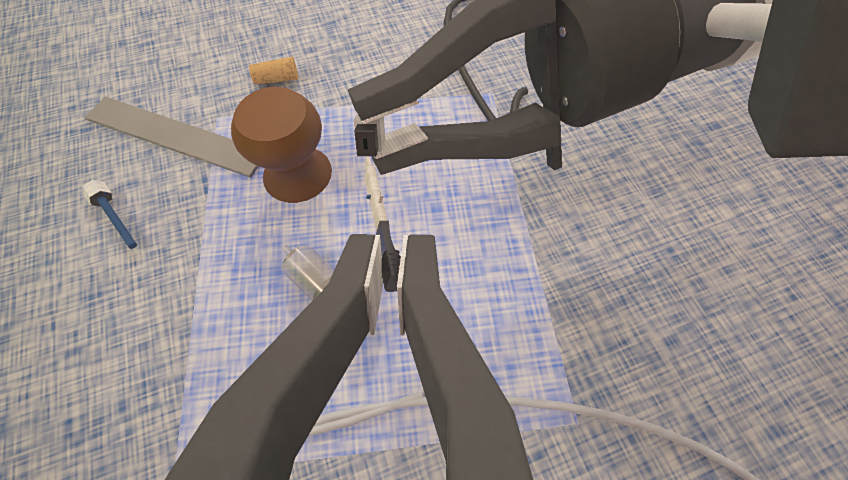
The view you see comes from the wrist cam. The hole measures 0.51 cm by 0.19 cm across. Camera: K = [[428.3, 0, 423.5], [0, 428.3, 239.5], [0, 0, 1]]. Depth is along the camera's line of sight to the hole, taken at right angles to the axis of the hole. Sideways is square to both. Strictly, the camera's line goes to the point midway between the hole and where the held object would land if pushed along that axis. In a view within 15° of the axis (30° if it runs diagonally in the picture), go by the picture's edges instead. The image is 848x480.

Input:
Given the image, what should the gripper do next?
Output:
Swing the held part's rear end 20° left and 8° toward the camera, pivoting on its leading end. Turn it 15° counterclockwise, as seen from its rear end. Shift the held part 3.1 mm left and 2.8 mm toward the camera. Then guide it straight in.
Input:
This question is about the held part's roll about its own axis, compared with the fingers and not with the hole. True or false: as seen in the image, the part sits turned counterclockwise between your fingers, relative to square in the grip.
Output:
False
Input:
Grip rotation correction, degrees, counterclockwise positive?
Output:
+17°
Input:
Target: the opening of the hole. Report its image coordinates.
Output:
(365, 144)
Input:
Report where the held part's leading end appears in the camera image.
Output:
(367, 160)
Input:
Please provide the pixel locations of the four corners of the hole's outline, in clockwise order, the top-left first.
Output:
(362, 138), (366, 138), (368, 149), (363, 149)
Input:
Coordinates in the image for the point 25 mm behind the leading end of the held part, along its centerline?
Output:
(376, 200)
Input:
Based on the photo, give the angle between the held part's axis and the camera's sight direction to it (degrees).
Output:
40
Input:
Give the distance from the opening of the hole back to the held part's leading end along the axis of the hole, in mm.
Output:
9.6
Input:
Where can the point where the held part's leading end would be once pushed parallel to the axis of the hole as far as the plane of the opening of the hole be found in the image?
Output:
(370, 151)
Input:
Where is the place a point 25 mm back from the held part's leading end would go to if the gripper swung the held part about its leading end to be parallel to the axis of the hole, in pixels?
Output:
(357, 188)
